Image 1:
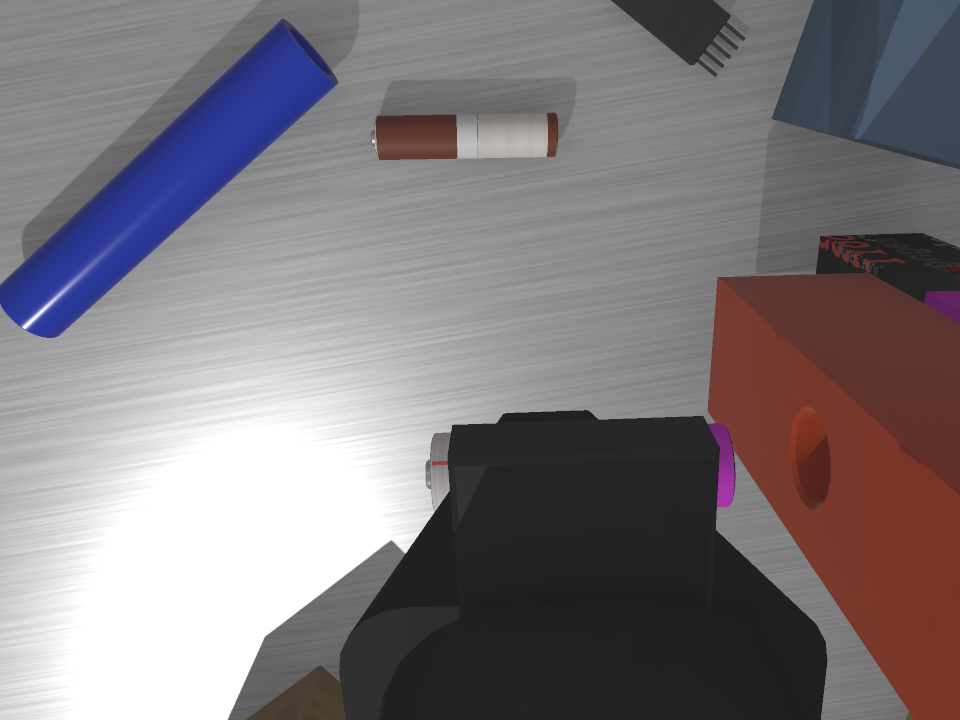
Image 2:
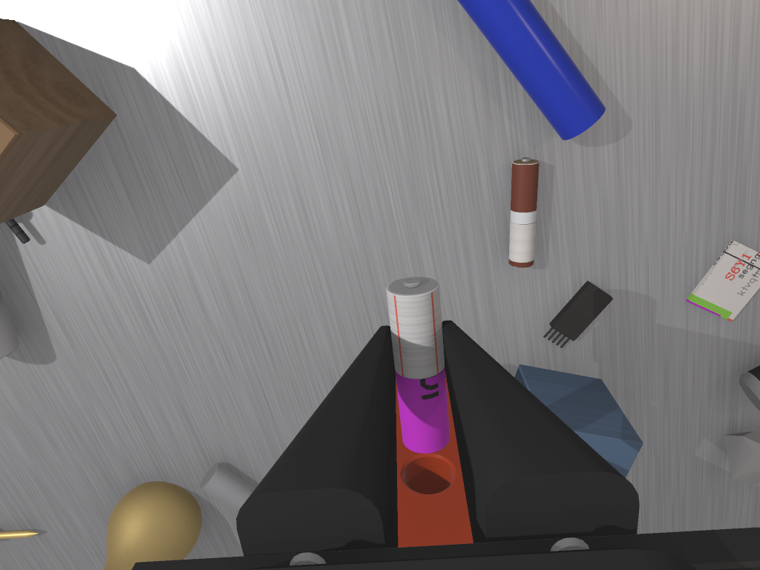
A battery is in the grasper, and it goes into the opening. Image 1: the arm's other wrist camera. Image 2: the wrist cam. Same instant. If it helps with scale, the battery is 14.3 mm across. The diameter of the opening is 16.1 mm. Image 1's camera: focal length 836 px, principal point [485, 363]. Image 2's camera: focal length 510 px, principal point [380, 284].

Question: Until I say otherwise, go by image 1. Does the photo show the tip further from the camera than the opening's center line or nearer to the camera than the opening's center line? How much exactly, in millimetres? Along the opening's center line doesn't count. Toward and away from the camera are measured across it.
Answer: nearer, 1.2 mm

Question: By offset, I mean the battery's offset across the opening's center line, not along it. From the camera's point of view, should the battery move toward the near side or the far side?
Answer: Toward the far side.

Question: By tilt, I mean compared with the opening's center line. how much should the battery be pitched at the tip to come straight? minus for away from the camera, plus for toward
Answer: -3°

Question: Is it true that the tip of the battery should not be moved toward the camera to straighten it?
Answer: Yes

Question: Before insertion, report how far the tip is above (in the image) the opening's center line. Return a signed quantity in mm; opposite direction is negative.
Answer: -0.7

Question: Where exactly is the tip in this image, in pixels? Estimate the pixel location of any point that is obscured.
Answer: [726, 464]

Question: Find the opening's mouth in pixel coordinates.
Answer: [808, 457]

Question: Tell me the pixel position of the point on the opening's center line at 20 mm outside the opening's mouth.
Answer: [693, 461]

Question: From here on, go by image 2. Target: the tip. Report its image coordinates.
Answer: [426, 438]

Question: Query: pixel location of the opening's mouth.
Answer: [428, 472]

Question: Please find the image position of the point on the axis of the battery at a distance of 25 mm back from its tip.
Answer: [419, 366]

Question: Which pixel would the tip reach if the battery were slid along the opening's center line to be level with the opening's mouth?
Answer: [428, 476]

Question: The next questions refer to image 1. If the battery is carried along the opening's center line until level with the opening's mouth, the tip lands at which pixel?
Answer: [811, 461]

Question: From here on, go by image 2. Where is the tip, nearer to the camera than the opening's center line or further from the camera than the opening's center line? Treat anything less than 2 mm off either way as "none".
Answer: none
